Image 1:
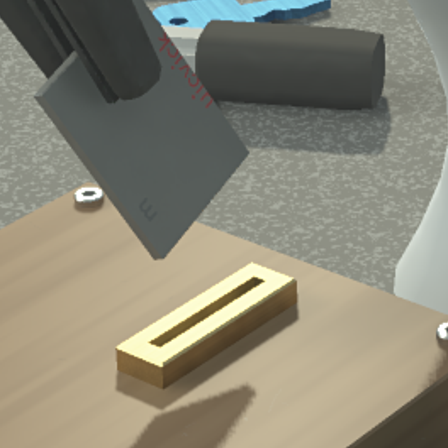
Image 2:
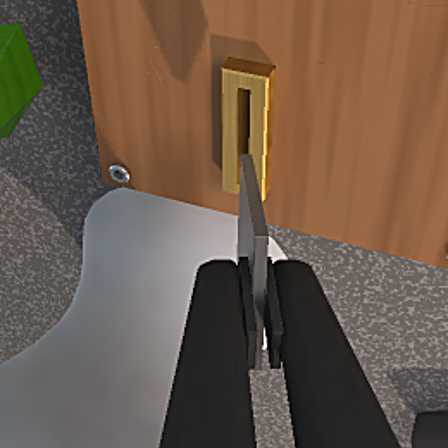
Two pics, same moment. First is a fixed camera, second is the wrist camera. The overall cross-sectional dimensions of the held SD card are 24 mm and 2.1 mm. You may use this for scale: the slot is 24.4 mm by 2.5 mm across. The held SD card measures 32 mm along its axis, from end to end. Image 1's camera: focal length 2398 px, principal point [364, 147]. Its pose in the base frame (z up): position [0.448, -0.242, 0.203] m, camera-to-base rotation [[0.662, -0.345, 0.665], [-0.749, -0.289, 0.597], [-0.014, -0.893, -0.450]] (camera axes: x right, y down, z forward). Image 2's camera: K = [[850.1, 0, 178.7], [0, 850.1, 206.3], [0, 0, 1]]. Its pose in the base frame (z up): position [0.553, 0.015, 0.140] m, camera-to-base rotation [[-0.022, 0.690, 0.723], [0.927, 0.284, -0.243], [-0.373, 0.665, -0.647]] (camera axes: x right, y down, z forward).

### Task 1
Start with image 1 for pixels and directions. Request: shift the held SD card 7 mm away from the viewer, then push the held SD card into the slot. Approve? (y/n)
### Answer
No. That move goes the wrong way. Tilt the held SD card's rear end 29° to the right, pivoting on its leading end. Shift the held SD card 7 mm toward the viewer. Then guide it straight in.
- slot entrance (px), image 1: [208, 311]
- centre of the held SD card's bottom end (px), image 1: [203, 206]
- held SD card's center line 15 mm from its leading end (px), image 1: [149, 130]
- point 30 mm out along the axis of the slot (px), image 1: [199, 132]
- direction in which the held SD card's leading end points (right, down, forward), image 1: [0.50, 0.75, 0.42]
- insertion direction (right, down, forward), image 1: [0.01, 0.89, 0.45]
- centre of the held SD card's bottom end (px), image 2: [243, 213]
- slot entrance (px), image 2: [243, 139]
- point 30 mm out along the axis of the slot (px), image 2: [186, 247]
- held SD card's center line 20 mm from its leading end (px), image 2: [252, 267]
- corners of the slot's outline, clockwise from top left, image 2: [237, 87], [250, 90], [248, 186], [236, 184]
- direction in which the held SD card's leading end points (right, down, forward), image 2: [0.00, -0.43, 0.90]
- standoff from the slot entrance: 14 mm
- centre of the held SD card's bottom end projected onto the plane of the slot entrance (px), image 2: [266, 166]
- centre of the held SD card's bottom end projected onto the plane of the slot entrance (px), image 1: [207, 286]
